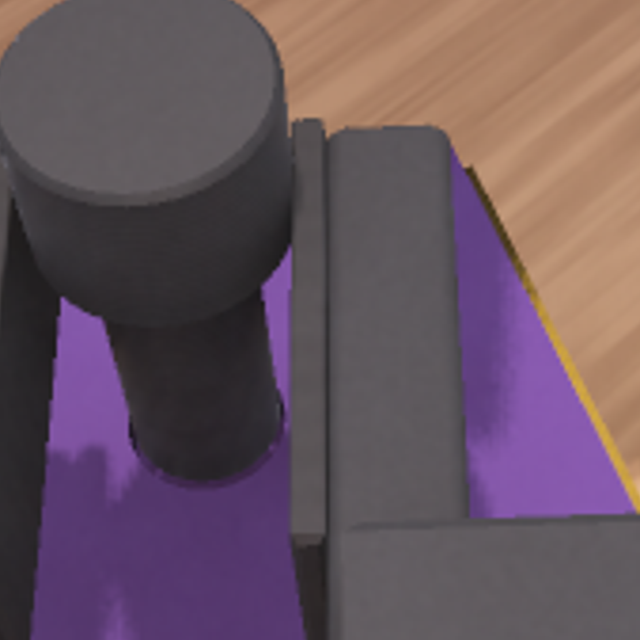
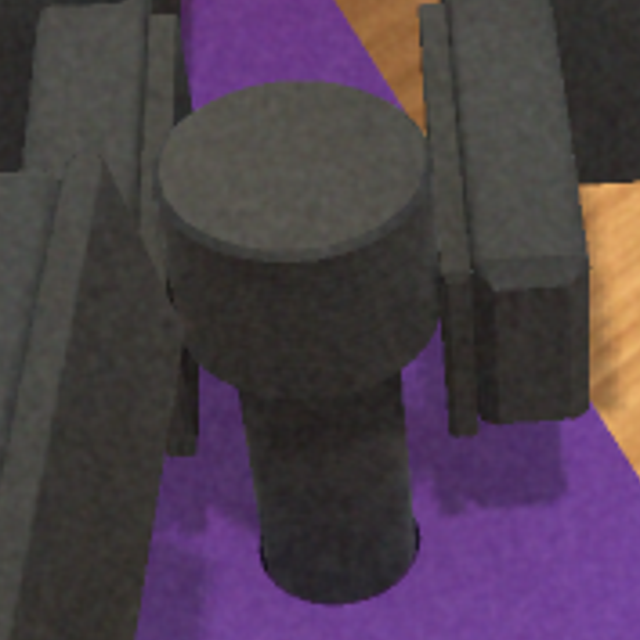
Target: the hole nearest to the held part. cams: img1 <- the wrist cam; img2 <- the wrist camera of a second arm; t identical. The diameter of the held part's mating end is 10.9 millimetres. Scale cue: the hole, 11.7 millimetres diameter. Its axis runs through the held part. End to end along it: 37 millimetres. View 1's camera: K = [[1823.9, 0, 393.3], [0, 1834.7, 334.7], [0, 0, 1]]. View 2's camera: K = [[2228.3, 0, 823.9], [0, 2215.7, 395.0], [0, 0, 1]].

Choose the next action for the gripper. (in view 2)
It's lined up and straight, so push it straight in.

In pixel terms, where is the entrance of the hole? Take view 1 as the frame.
[207, 420]

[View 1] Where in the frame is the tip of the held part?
[206, 416]

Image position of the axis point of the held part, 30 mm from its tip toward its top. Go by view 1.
[152, 161]

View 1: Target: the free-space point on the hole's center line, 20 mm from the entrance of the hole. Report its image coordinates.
[173, 262]

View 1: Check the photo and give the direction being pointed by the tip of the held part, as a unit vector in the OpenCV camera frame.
[0.02, 0.55, 0.84]

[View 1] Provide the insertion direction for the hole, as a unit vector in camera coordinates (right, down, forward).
[0.02, 0.55, 0.84]

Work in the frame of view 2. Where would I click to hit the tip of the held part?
[340, 544]

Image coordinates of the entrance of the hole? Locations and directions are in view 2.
[340, 542]

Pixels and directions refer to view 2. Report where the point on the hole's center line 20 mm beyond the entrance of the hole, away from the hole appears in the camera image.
[317, 354]

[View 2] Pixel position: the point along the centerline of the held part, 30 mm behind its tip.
[303, 246]

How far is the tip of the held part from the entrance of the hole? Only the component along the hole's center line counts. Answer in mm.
0.2 mm

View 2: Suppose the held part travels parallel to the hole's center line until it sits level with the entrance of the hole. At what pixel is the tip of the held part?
[340, 545]

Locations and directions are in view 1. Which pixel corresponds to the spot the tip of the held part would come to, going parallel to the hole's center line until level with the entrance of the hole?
[207, 417]
